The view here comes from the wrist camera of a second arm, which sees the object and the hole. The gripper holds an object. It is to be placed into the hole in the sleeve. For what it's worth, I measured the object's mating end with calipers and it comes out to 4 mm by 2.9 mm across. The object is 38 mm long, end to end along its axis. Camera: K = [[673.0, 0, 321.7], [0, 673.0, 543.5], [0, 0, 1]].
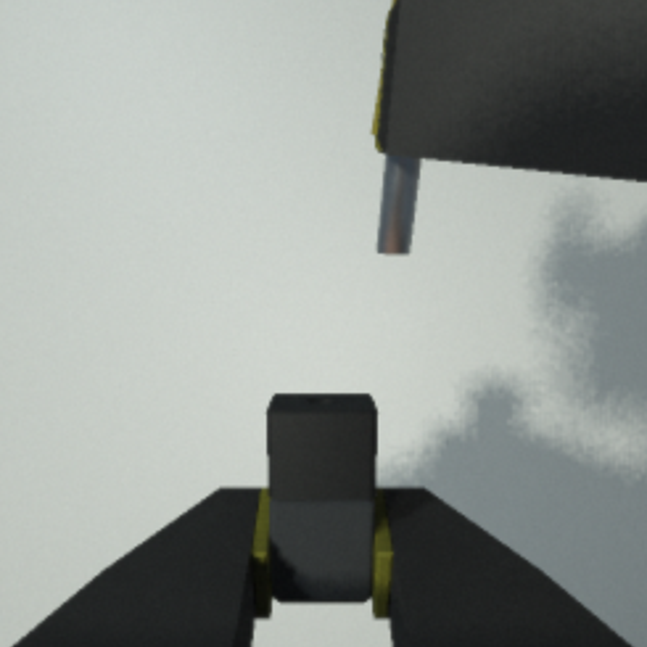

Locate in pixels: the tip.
(393, 253)

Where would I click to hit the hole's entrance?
(322, 400)

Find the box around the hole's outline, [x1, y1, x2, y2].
[307, 398, 336, 402]

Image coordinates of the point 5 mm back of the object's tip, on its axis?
(398, 204)

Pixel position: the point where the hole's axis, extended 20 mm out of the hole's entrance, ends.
(322, 248)

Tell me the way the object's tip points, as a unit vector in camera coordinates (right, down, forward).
[-0.06, 0.85, 0.52]

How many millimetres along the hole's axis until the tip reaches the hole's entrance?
19.2 mm

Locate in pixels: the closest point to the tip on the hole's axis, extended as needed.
(322, 255)

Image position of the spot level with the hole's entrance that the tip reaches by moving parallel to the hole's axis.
(386, 419)

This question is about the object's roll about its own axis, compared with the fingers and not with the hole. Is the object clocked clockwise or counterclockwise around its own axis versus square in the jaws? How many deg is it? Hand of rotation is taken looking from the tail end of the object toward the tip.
Unclear from this view: somewhere between 29 degrees clockwise and 7 degrees counterclockwise. I'd look again from closer, or from another side.

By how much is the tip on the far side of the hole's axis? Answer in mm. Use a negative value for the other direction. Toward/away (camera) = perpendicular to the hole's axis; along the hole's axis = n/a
-12.4

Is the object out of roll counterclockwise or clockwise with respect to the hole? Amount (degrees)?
Can't tell exactly from this view: probably between 19 degrees clockwise and 17 degrees counterclockwise. I'd look again from closer, or from another side.

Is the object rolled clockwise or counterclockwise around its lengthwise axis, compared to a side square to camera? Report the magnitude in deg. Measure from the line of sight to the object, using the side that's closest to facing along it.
Can't tell exactly from this view: probably between 28 degrees clockwise and 8 degrees counterclockwise. I'd look again from closer, or from another side.

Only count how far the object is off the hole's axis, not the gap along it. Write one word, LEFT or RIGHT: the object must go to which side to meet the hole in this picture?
LEFT

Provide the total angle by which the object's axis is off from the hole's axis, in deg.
10

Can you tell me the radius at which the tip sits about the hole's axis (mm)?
15.2
